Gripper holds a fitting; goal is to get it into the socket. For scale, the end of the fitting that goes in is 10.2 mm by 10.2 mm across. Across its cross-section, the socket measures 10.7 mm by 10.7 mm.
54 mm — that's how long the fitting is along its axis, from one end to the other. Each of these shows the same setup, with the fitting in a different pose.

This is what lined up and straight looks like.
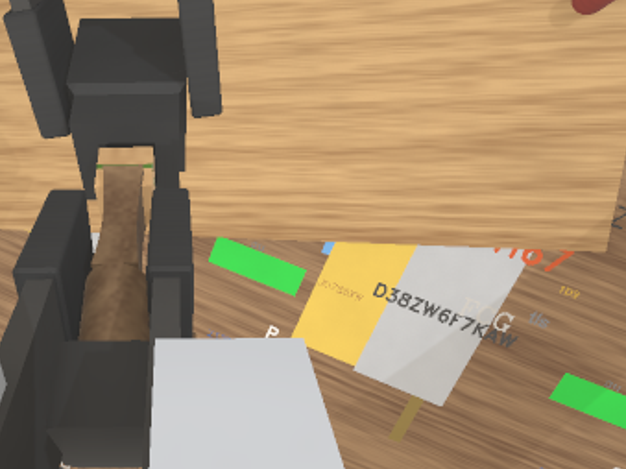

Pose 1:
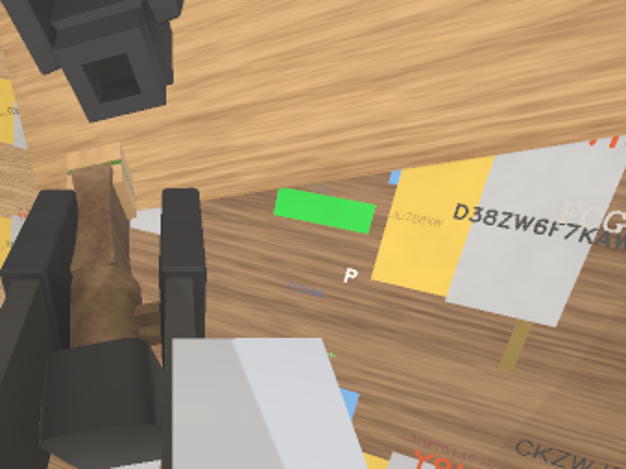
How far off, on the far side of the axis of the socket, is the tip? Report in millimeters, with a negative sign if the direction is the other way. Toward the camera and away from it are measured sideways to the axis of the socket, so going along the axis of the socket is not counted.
0.0

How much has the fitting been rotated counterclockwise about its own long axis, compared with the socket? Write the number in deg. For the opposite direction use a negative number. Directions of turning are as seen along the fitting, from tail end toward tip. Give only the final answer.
-4.7

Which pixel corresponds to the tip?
(101, 166)

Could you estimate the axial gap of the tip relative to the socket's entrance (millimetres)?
29.0

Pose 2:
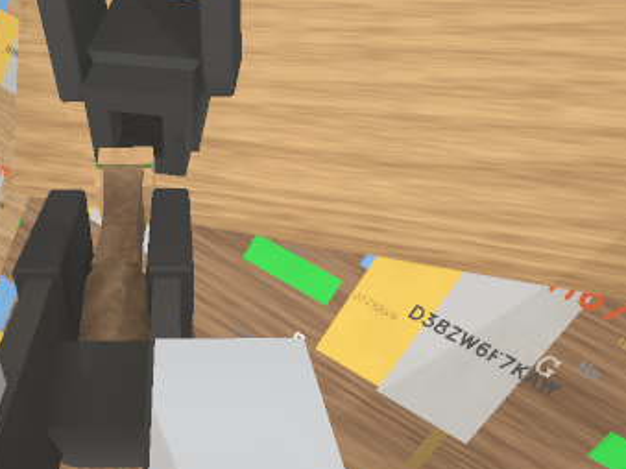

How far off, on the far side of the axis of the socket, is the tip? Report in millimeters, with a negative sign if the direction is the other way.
1.6

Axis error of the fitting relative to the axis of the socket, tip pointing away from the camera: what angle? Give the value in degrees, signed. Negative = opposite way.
3.7

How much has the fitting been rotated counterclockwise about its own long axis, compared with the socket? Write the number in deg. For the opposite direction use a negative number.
0.0

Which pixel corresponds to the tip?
(128, 166)

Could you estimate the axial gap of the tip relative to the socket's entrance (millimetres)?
7.5

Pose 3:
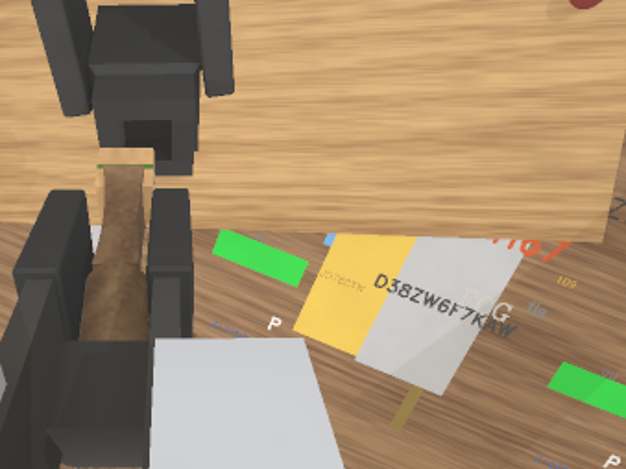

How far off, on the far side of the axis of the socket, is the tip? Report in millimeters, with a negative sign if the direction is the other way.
-0.8

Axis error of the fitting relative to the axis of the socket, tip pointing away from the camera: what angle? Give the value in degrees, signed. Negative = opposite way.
0.0

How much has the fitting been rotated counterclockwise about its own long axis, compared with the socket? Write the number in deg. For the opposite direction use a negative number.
-0.9

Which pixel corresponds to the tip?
(128, 166)

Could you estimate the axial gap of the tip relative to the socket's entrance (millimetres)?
8.9

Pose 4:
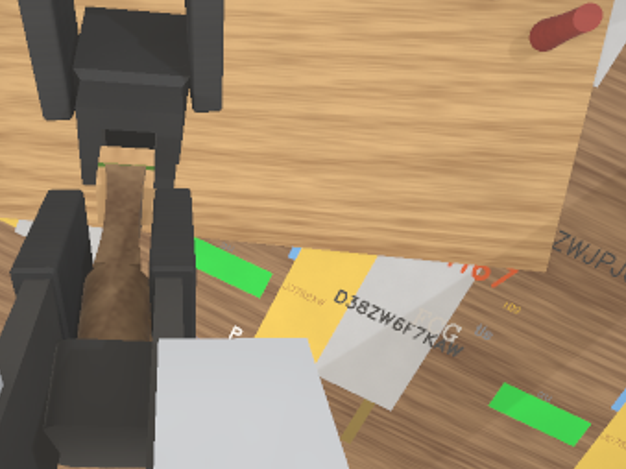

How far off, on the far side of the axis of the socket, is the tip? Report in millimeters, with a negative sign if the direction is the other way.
-0.1

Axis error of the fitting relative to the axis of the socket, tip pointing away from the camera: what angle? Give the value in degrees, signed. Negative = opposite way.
0.3

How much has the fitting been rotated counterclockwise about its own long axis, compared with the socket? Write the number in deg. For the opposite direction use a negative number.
0.0

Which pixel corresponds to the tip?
(127, 166)

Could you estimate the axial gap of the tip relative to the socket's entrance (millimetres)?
4.5

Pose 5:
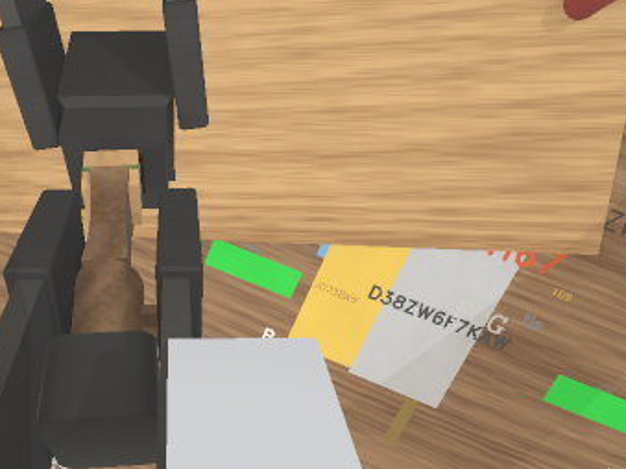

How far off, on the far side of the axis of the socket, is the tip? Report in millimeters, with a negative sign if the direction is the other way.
-1.9

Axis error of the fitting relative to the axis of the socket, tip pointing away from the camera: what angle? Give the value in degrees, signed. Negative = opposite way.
3.1

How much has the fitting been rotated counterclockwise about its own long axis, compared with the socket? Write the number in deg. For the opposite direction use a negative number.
0.0

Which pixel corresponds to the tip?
(114, 169)

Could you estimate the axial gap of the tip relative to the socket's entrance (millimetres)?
0.6

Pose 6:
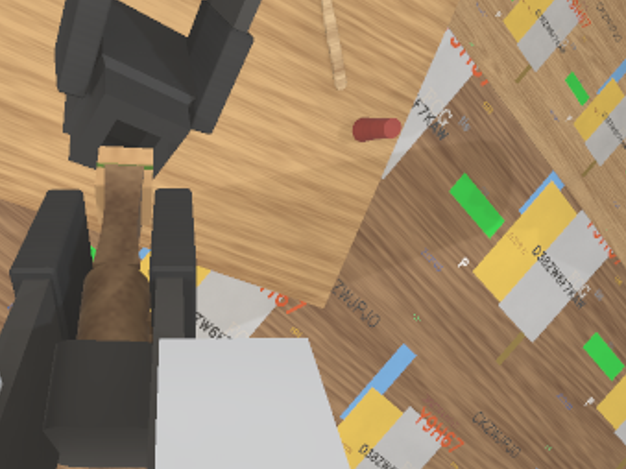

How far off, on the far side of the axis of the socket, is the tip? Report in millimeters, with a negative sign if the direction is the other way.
-5.4

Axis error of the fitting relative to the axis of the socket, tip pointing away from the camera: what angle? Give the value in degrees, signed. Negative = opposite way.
2.0

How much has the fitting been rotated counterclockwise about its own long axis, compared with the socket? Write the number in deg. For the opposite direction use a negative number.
26.9

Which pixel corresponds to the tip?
(126, 166)

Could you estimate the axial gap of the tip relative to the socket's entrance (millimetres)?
11.8

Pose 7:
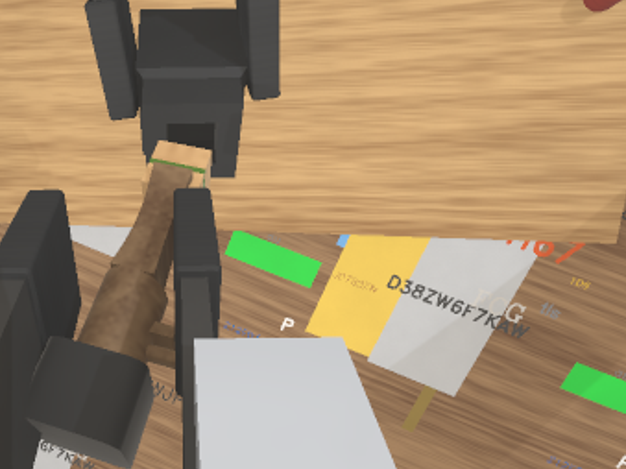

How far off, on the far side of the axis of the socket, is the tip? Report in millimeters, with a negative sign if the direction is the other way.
-4.1

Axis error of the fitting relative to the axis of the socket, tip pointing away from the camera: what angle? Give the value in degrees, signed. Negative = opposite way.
-4.4

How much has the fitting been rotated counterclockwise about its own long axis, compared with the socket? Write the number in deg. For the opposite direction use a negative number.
0.0

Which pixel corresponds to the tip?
(185, 163)

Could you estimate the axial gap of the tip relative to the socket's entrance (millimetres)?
10.4
